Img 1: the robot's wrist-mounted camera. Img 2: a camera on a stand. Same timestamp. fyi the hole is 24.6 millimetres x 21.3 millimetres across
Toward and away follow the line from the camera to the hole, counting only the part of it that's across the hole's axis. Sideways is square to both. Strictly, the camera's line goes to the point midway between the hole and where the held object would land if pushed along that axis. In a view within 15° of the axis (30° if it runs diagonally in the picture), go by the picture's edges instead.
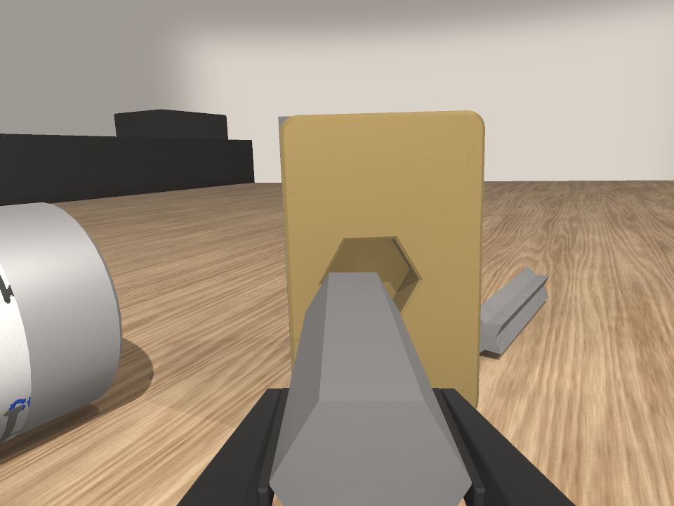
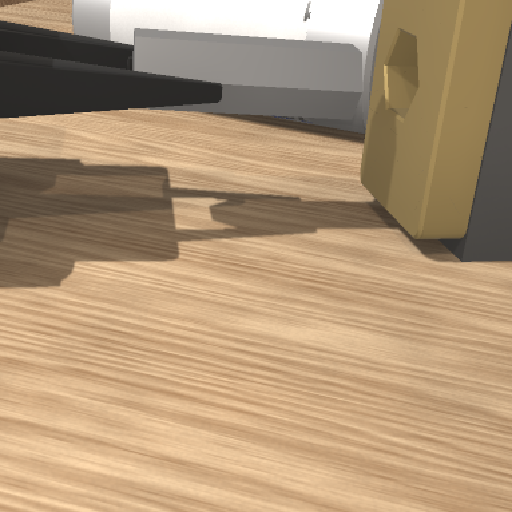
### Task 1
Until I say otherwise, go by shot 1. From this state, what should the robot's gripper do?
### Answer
Swing the held part's back end 3 degrees right and 2 degrees away from the camera, pivoting on its tip. Move the held part 6.6 mm right and 1.4 mm toward the camera. Then slide it straight in.
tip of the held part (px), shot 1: (352, 312)
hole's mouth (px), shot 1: (371, 282)
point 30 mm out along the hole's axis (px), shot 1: (391, 322)
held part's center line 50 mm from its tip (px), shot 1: (365, 430)
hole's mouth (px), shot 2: (400, 75)
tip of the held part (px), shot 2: (351, 81)
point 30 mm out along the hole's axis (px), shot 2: (296, 71)
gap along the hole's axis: 11.7 mm
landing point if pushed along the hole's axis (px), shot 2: (390, 83)
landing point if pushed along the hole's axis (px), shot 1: (348, 297)
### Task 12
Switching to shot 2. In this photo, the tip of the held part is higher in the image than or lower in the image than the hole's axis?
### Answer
lower
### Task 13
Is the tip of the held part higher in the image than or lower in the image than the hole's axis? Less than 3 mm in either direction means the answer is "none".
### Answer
none
